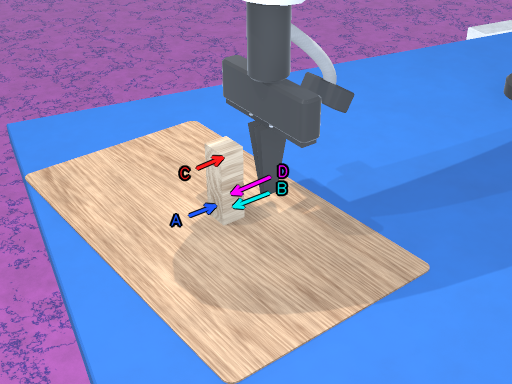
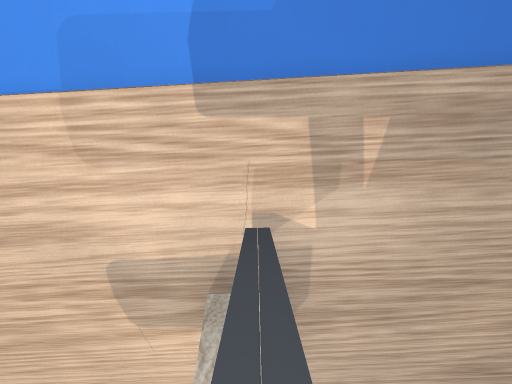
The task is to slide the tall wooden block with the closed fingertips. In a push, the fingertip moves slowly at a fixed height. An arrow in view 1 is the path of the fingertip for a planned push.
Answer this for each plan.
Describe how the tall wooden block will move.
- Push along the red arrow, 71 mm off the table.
It starts to tip over.
